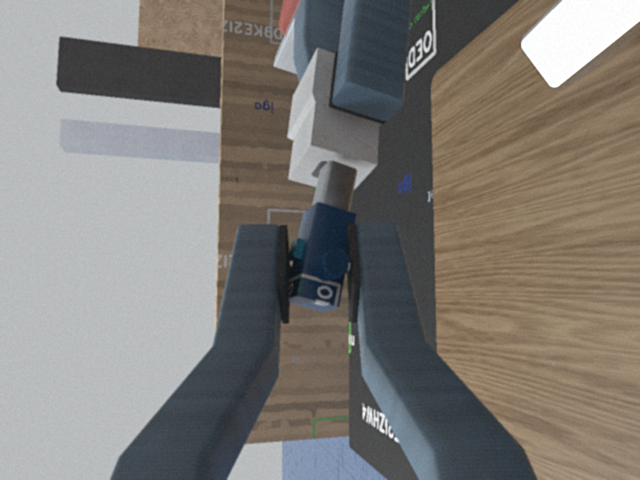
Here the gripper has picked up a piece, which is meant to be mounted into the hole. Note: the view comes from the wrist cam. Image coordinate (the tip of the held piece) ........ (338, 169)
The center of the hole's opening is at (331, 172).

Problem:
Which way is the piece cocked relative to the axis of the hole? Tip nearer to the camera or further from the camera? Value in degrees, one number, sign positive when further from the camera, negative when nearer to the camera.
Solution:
-8

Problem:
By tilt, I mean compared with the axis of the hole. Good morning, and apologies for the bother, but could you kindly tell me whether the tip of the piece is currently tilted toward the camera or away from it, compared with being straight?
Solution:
Toward

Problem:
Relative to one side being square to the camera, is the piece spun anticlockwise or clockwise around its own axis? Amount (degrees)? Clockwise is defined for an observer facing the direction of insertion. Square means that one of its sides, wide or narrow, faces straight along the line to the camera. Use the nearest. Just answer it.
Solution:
clockwise, 17°

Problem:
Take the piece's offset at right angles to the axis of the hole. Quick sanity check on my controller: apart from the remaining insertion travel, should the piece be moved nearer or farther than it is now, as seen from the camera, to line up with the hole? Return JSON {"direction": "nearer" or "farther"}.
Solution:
{"direction": "farther"}

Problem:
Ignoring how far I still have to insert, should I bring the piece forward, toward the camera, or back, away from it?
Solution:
I should bring it back.

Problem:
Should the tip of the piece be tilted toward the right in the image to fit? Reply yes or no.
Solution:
no

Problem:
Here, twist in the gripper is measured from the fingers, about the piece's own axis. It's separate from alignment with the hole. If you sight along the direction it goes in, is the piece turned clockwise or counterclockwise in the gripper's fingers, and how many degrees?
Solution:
Clockwise, 20 degrees
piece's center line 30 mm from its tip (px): (313, 291)
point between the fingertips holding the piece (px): (318, 245)
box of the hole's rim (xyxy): [309, 159, 353, 184]
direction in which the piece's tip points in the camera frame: [0.20, -0.94, 0.28]
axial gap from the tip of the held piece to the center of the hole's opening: 3.1 mm
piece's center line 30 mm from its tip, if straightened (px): (328, 288)
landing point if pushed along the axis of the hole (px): (339, 158)
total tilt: 10°
